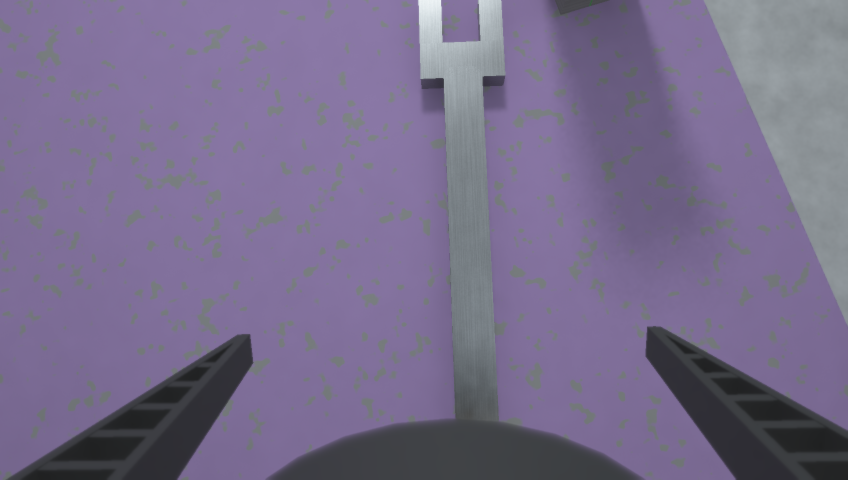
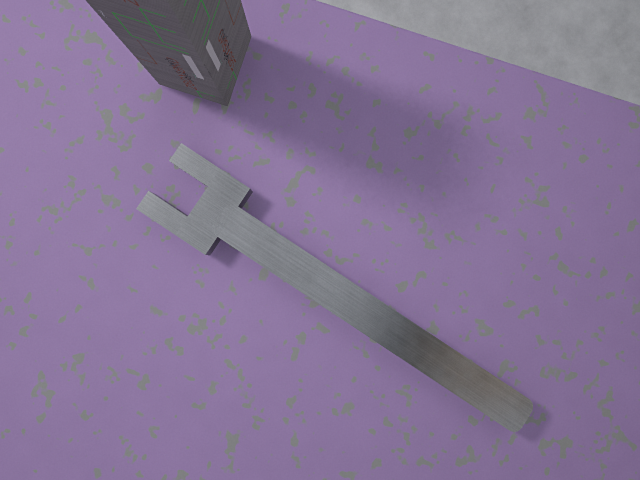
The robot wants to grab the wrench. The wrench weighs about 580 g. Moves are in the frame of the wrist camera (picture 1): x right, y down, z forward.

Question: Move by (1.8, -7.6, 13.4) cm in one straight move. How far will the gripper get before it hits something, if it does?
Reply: All the way
